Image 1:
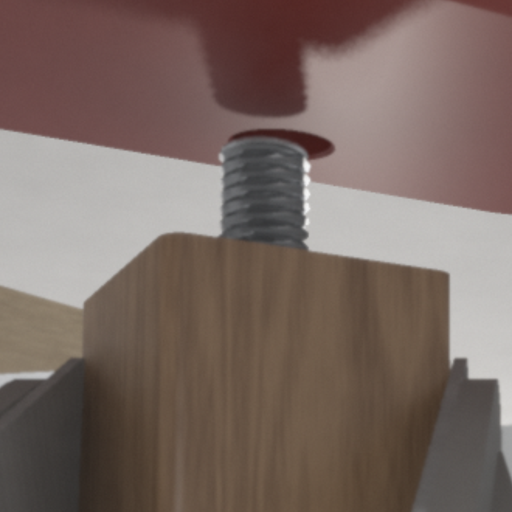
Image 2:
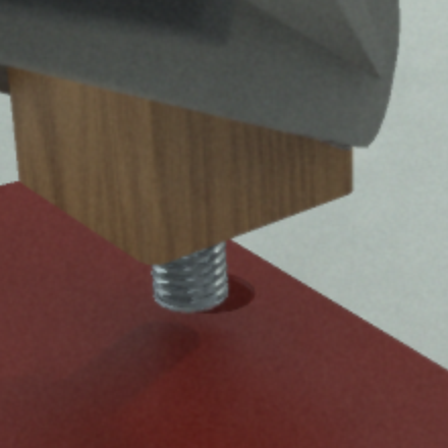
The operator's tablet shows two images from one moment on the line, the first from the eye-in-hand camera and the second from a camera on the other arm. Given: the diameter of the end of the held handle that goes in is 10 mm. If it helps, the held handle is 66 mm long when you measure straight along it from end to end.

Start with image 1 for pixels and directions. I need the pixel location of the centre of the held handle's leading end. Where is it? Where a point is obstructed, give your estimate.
(264, 151)

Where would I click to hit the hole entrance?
(282, 145)

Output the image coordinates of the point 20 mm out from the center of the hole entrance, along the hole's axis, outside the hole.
(277, 311)

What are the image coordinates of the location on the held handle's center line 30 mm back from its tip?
(261, 413)

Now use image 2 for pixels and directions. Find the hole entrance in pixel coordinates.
(209, 292)

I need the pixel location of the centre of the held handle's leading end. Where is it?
(190, 295)

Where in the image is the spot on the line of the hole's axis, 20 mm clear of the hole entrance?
(211, 152)

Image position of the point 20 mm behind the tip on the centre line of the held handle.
(182, 154)

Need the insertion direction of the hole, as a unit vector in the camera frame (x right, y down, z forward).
[-0.03, 0.84, 0.53]

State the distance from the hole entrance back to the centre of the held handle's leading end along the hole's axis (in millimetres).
3 mm

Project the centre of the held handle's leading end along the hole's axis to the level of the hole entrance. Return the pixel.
(190, 317)

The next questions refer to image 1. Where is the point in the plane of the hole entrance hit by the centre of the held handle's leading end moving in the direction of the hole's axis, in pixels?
(265, 124)

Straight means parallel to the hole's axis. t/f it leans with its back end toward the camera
true

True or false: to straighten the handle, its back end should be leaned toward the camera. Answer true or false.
false

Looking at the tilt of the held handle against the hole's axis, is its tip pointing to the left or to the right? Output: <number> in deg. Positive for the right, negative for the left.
-1

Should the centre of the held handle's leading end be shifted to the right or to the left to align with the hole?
Right

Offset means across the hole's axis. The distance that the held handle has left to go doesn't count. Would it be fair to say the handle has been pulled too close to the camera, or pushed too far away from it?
pulled

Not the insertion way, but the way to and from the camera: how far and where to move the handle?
8 mm farther from the camera

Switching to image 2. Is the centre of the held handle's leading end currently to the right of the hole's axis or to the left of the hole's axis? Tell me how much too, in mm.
Left, 2 mm
